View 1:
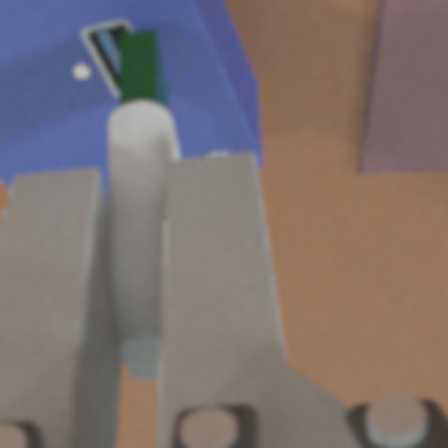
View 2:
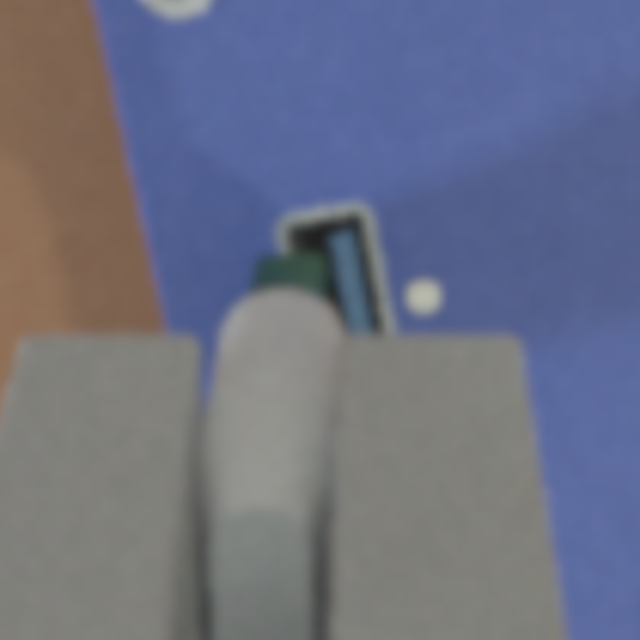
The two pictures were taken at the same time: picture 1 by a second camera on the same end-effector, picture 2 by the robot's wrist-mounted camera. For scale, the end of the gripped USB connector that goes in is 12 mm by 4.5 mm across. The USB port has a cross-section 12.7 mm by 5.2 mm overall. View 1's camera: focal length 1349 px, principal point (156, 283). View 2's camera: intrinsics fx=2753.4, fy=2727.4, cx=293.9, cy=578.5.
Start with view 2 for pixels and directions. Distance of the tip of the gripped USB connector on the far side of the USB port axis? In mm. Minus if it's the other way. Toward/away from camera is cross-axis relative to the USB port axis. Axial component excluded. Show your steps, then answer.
View 2: tip at (292, 344), USB port at (341, 310)
View 1: tip at (144, 63), USB port at (122, 60)
Let g be the gap along the axis, d the offset away from view 2's camera, and s the offset to the right in view 2
s ≈ -2.9 mm
In view 2 it looks 2.4 mm out along the axis: 0.3 g + 0.96 d + 0.03 s = 2.4
In view 1 it looks 0.3 mm out along the axis: 0.74 g - 0.67 d + 0.04 s = 0.3
Solving: g = 2.3 mm, d = 1.9 mm
Answer: +1.9
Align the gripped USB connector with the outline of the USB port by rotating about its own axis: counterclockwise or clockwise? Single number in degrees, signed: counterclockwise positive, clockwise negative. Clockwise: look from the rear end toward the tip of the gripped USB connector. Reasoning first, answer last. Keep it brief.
Across its tip, its midline runs from (257, 344) to (327, 344)
Matched to the USB port, that would run from (257, 349) to (326, 338)
So it's rolled about 10° clockwise
Answer: +10
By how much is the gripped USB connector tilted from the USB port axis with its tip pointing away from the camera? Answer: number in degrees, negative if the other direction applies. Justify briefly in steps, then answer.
If it were straight, the gripped USB connector would be seen about 18° from end-on
It's seen about 18° from end-on
Its rear end leans 18 - 18 = 0°
Answer: 0
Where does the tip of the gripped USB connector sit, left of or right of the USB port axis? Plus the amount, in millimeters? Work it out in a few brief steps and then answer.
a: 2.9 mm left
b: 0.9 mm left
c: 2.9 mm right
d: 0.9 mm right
Tip at (292, 344), USB port at (341, 310)
Gap along the axis ≈ 2.3 mm
Pushed straight in, it lands at (293, 333)
Its miss has a component of 45.3 px left
Scale that way ≈ 15.5 px/mm
Offset = 45.3 / 15.5 = 2.9 mm
Answer: a
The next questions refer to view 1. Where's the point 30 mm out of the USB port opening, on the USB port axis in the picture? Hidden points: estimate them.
(121, 260)
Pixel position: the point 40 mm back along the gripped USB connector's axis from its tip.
(147, 345)
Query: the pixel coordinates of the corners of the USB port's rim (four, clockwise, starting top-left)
(84, 32), (124, 22), (157, 87), (119, 96)
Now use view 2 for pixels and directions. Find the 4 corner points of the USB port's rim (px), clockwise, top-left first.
(283, 223), (362, 209), (397, 394), (320, 407)
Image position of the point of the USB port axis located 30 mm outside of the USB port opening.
(329, 471)
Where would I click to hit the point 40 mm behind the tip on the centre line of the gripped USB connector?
(262, 585)
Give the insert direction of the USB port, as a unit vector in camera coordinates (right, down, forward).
[0.04, -0.39, 0.92]
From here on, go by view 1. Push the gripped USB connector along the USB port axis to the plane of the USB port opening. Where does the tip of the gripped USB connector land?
(144, 49)
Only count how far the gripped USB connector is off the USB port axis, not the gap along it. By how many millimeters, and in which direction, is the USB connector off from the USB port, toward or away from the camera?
2.0 mm toward the camera
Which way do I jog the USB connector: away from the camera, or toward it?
away
